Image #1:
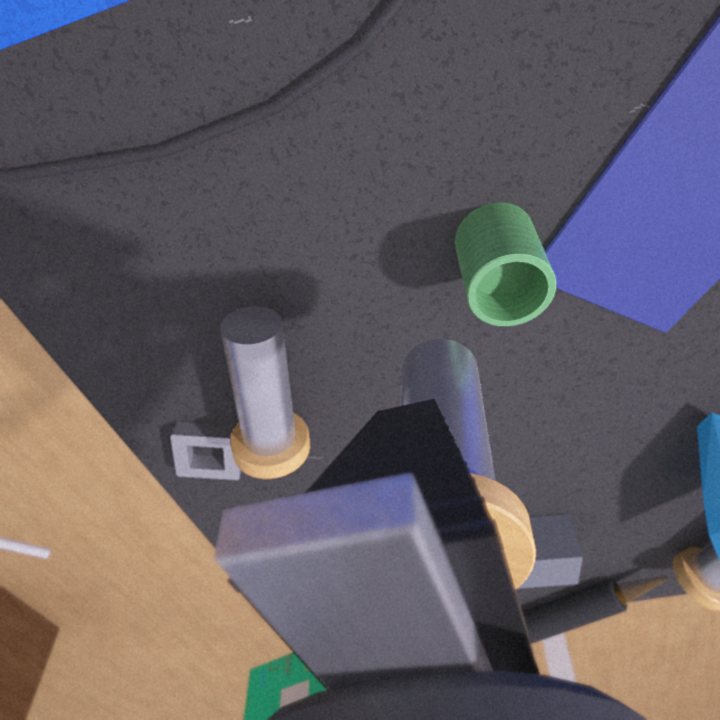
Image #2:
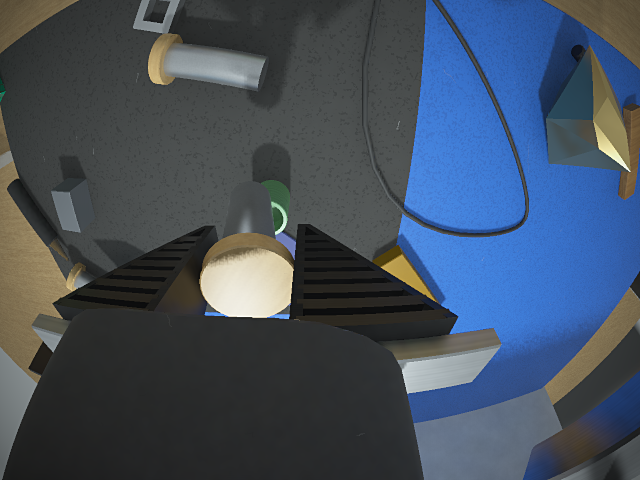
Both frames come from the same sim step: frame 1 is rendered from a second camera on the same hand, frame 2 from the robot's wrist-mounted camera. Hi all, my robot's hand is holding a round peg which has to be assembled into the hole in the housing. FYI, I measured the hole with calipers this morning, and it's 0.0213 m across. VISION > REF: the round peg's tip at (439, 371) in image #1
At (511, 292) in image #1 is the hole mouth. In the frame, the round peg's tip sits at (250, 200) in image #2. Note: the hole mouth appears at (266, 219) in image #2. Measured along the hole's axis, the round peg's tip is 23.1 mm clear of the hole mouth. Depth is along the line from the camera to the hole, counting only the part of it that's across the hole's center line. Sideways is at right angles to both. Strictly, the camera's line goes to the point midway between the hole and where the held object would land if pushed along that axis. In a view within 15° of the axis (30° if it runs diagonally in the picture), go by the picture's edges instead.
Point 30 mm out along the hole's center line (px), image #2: (259, 248)
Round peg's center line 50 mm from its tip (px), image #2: (249, 260)
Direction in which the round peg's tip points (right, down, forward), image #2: [-0.19, -0.55, 0.82]
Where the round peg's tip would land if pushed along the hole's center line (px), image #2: (257, 182)
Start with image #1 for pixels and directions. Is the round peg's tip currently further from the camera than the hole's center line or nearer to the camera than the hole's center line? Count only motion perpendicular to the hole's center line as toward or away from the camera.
Further
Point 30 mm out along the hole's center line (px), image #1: (533, 359)
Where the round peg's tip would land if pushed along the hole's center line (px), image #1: (432, 320)
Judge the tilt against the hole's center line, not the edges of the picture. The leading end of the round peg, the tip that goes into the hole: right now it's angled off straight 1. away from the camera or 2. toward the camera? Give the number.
1
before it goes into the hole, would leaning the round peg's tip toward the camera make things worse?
no
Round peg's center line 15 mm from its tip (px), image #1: (441, 403)
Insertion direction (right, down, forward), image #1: [0.00, -0.66, 0.75]
